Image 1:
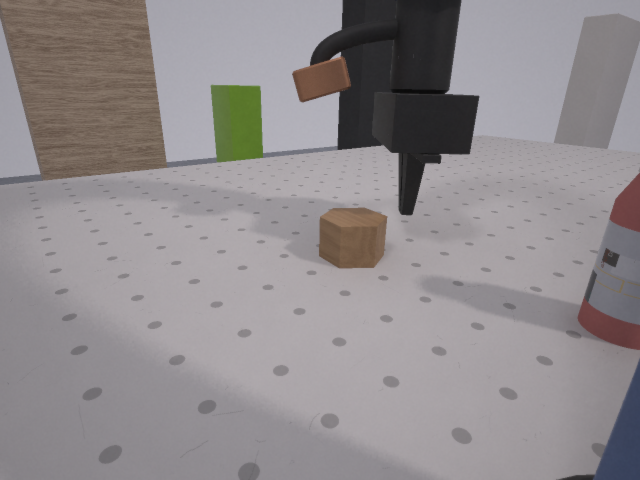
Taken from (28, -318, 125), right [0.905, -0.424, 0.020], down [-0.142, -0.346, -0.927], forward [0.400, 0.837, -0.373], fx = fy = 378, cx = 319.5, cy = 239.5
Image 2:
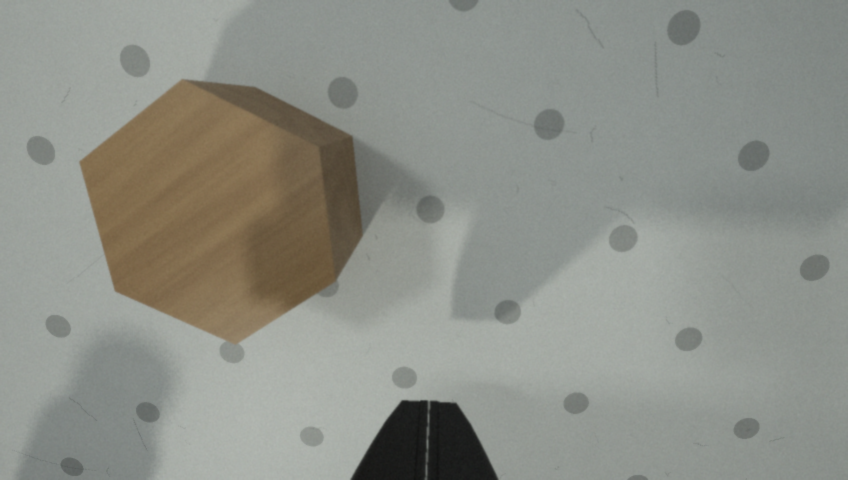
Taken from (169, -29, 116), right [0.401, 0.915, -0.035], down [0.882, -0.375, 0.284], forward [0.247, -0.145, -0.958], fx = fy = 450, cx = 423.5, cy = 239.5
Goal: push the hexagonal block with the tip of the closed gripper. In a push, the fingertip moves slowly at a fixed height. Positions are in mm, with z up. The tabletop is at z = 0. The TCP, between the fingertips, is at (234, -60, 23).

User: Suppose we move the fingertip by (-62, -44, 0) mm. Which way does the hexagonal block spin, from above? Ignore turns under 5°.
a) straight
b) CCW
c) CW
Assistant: c

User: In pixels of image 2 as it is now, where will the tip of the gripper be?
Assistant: (141, 262)

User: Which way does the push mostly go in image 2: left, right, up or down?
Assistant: left

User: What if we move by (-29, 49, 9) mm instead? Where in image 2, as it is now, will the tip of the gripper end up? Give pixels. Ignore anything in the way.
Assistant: (600, 249)

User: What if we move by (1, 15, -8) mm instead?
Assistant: (482, 378)

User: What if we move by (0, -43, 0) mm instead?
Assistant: (277, 468)
